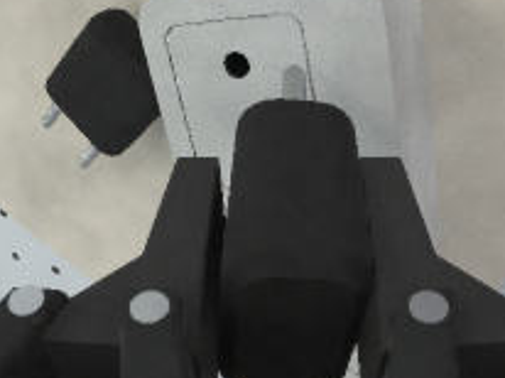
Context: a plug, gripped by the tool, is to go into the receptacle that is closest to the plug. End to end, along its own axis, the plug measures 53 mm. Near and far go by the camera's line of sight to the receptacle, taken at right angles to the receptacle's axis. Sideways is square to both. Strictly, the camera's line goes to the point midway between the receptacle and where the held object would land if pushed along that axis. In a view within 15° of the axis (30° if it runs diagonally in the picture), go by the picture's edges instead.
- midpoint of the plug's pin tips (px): (289, 115)
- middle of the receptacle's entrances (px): (245, 108)
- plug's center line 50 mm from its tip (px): (289, 331)
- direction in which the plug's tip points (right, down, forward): [0.00, -0.64, 0.77]
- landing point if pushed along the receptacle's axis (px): (296, 105)
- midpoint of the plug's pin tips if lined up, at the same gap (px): (236, 117)
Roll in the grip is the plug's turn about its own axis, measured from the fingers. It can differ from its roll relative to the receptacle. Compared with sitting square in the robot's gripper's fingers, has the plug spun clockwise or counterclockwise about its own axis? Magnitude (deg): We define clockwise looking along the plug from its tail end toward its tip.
clockwise, 6°
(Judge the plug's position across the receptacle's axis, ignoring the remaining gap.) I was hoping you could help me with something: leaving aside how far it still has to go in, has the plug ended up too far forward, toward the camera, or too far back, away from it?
forward
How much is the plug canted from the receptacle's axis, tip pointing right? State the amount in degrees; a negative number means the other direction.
-21
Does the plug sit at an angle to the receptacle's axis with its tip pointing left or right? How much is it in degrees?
left, 21°
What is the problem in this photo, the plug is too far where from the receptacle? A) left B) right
B
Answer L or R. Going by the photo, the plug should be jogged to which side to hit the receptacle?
L
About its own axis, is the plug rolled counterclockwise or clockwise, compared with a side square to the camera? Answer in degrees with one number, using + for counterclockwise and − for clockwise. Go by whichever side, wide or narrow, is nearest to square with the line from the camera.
-6
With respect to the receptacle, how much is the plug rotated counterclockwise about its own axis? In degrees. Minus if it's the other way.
-18
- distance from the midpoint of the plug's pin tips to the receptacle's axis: 11.4 mm
